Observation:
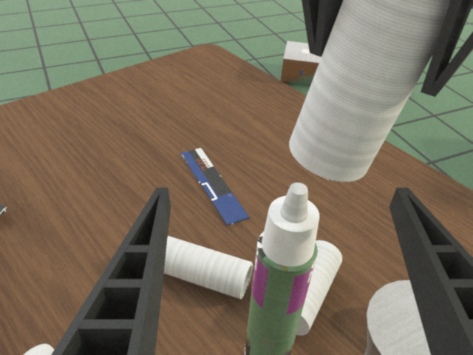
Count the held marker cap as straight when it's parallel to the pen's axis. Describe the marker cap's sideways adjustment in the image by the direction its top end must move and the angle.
Left, 10°
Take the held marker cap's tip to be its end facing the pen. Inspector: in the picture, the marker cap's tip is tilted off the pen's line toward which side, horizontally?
Left
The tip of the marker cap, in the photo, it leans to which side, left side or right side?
left
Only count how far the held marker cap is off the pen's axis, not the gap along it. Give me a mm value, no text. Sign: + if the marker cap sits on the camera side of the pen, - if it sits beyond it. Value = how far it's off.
-3
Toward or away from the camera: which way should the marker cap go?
Toward the camera
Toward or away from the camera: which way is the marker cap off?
Away from the camera
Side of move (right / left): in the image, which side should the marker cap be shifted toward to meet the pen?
Left
